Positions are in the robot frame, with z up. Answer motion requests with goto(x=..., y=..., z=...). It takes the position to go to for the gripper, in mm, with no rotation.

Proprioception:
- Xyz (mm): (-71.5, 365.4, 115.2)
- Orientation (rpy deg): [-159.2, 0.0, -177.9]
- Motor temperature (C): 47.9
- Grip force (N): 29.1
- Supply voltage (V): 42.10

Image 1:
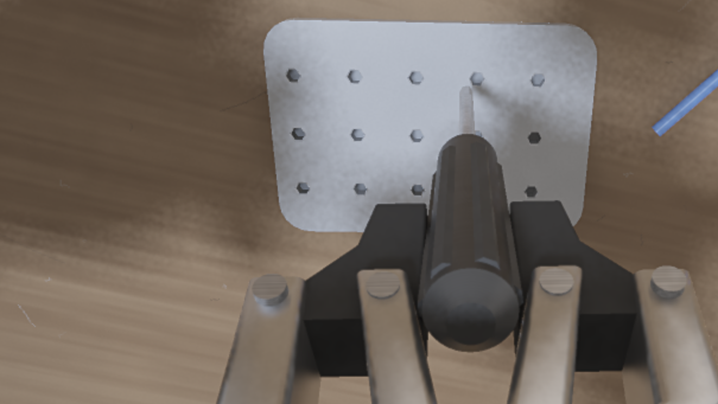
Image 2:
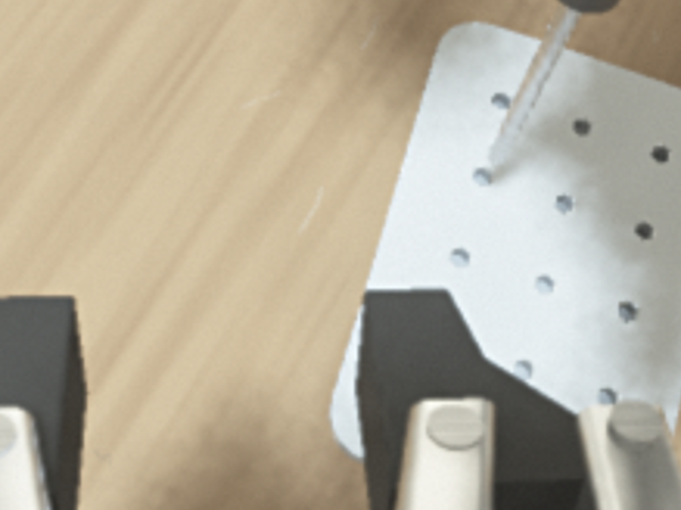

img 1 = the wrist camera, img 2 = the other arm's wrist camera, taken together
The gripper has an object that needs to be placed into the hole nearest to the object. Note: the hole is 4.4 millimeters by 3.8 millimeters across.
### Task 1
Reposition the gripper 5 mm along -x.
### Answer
goto(x=-76.5, y=365.4, z=115.2)
